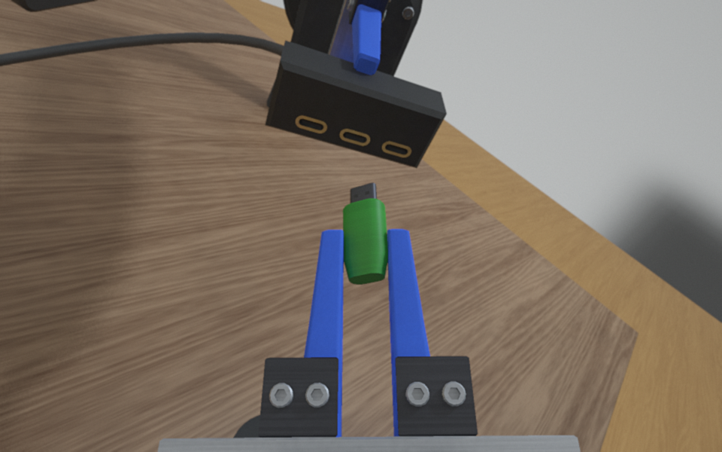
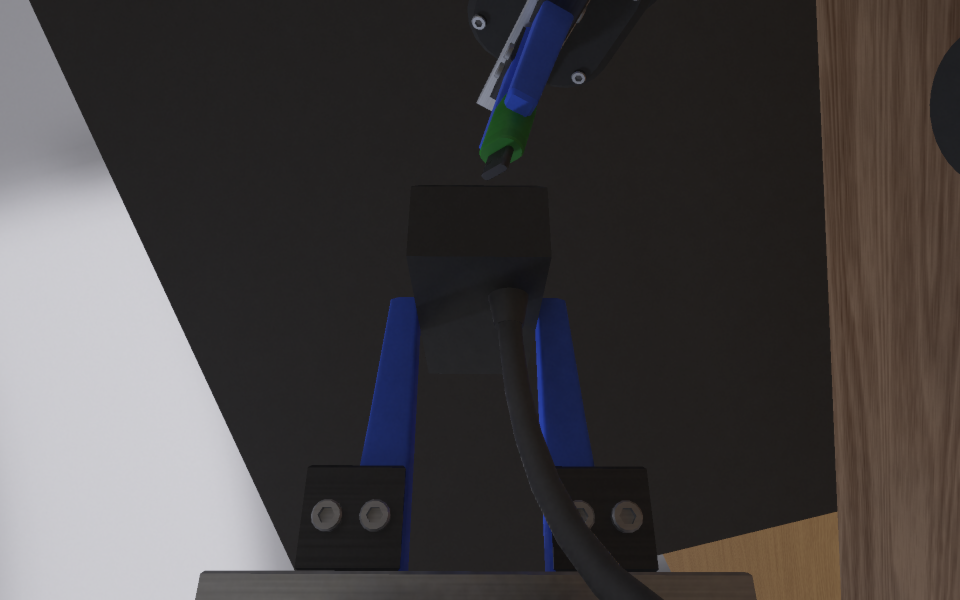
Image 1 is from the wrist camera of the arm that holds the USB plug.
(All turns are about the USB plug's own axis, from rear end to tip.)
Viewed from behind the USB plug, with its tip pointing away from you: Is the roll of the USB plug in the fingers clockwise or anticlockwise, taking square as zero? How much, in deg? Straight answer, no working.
anticlockwise, 23°
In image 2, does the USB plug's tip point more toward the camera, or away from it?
toward
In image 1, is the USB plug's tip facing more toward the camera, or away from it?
away
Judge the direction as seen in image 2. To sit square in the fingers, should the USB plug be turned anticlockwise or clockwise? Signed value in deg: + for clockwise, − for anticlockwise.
-23
